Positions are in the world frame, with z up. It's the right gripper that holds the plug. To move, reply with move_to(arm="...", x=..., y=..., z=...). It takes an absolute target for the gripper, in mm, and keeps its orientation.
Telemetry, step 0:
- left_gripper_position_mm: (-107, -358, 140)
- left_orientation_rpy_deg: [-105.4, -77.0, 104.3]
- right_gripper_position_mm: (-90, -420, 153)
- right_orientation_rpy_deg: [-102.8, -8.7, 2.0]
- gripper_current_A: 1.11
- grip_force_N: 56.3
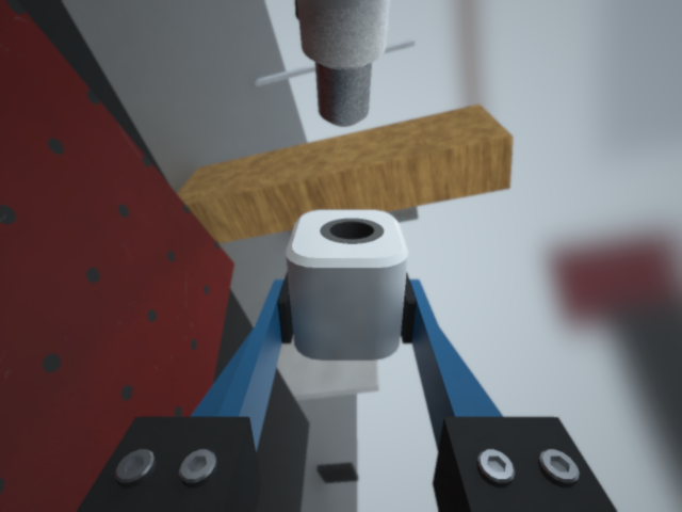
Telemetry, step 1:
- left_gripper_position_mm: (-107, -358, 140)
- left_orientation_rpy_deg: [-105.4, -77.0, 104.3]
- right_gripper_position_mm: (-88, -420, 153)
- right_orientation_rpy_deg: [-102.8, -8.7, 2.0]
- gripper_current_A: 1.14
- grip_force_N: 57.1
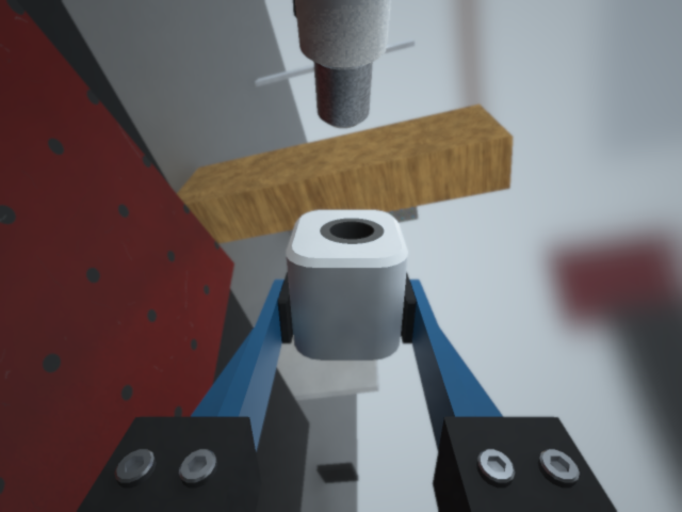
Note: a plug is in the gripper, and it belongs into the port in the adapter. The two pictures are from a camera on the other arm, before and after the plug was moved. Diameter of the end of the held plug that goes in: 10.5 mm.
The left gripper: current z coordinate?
140
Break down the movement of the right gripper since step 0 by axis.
(2, 0, 0)
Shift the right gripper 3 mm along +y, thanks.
move_to(arm="right", x=-88, y=-417, z=153)
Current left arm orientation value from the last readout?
[-105.4, -77.0, 104.3]
